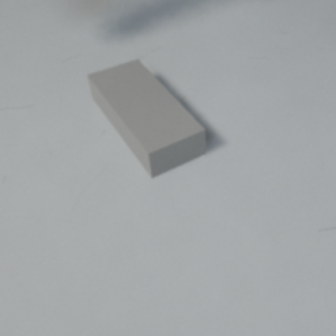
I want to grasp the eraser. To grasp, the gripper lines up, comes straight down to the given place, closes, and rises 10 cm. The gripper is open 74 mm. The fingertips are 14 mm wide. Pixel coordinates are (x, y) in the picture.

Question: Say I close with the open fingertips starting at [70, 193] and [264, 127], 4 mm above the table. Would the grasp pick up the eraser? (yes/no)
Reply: yes
